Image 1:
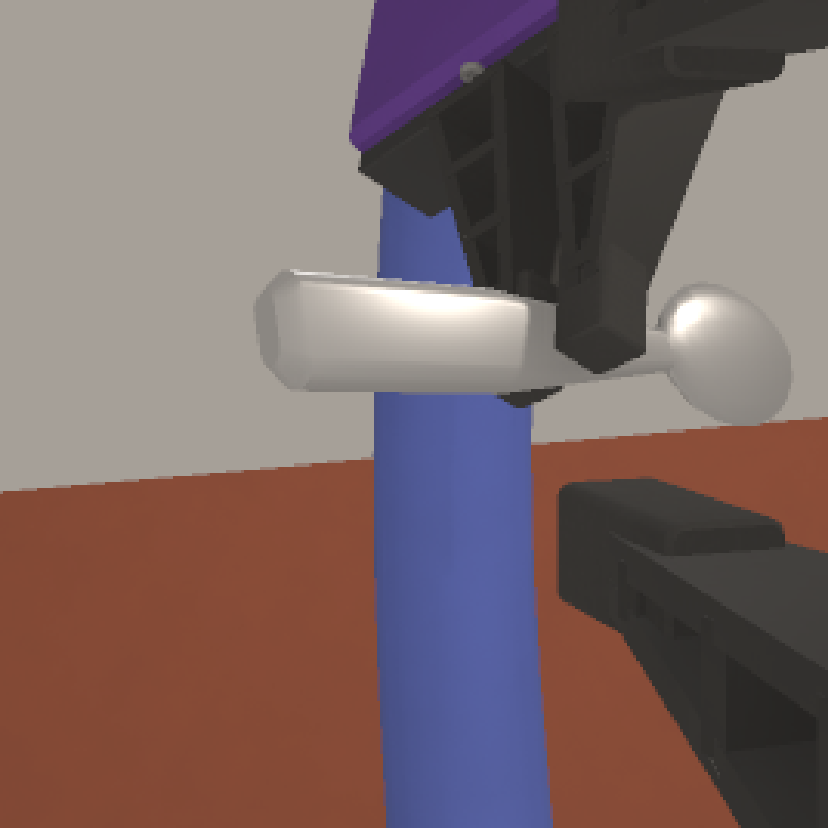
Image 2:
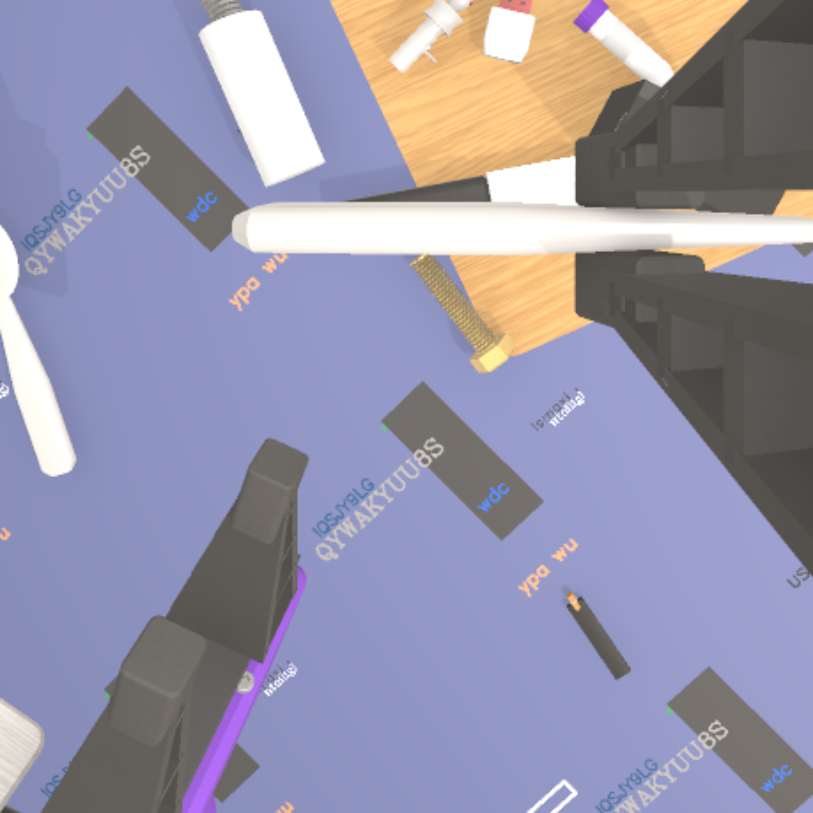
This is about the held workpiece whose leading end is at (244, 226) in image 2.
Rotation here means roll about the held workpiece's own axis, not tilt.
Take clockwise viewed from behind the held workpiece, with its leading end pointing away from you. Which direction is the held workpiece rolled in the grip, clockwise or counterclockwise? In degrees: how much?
4° counterclockwise
